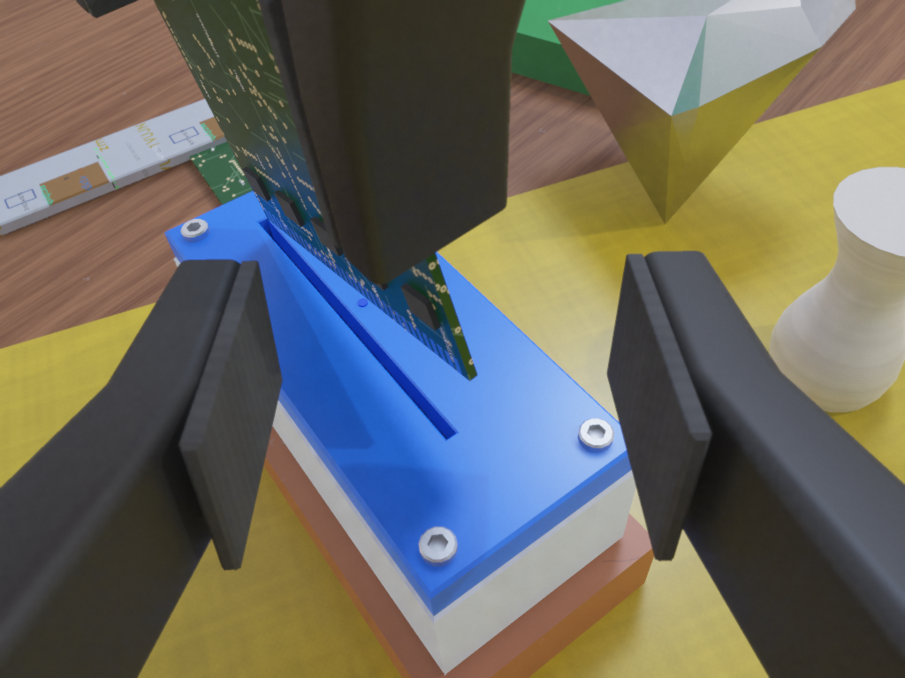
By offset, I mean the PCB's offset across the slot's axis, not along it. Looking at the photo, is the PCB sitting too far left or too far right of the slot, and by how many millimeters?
Too far right, 3.2 mm
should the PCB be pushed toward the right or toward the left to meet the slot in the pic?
toward the left
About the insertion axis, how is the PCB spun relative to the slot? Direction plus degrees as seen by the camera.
CCW 3°
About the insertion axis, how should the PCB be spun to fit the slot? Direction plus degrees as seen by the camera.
CW 3°
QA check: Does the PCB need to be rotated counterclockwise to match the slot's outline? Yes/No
No
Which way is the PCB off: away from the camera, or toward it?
toward
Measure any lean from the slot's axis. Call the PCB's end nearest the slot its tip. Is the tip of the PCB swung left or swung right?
It's swung right.
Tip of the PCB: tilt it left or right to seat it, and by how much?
Left by 9°
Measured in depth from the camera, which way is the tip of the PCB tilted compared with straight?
Toward the camera
